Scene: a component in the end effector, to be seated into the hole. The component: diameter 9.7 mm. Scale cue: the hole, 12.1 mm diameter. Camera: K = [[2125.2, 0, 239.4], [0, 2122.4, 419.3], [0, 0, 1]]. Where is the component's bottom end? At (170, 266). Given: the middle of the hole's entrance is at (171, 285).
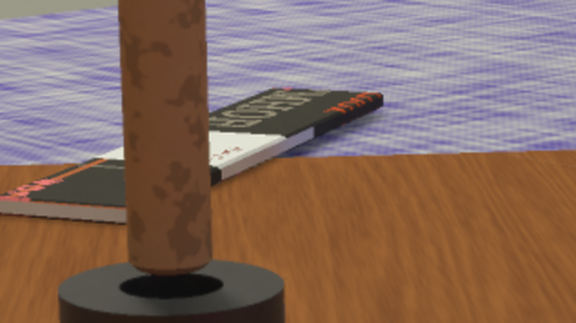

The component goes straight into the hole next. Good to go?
Yes. It's lined up and straight, so push it straight in.
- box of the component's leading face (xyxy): [136, 258, 204, 274]
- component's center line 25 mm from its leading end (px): (163, 47)
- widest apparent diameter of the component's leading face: 69 px
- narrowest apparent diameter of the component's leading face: 17 px
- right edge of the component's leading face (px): (205, 265)
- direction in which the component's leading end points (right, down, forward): [0.02, 0.95, 0.31]
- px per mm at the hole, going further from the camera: 2.2
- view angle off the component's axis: 76 degrees
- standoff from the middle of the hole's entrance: 2.3 mm
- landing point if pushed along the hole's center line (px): (171, 285)
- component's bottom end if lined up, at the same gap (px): (170, 266)
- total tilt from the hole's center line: 0 degrees
